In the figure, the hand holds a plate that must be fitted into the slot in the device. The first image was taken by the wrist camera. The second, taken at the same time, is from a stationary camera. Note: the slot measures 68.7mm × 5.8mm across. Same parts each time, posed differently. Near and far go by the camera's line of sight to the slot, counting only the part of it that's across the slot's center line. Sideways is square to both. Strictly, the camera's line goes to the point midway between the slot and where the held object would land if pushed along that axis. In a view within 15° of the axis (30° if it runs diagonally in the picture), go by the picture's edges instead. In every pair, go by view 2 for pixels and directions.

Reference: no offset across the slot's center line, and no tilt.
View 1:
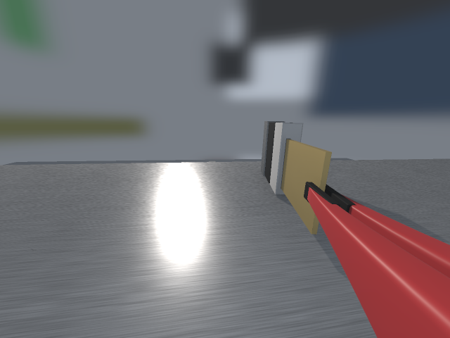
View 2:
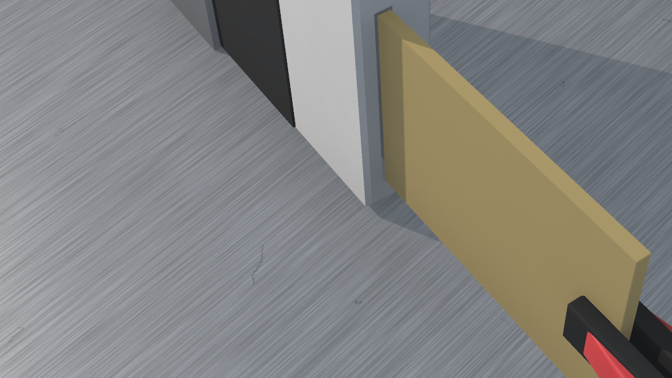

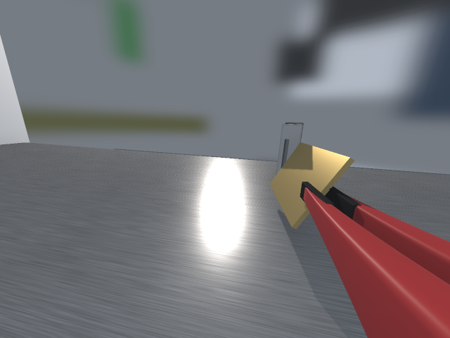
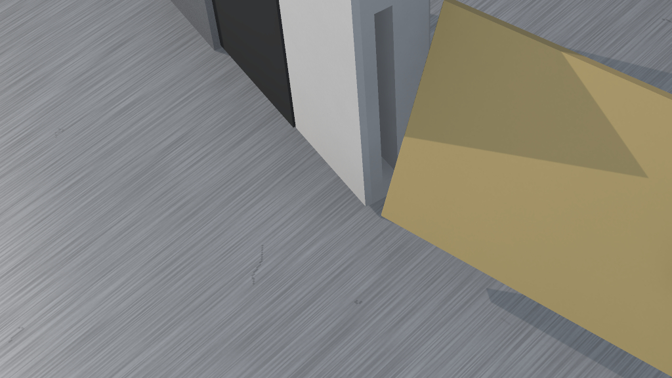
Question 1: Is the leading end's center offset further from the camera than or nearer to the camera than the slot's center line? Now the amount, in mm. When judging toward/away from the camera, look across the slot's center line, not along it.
0.2 mm nearer
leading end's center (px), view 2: (414, 111)
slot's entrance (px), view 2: (387, 100)
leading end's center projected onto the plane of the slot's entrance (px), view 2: (395, 92)
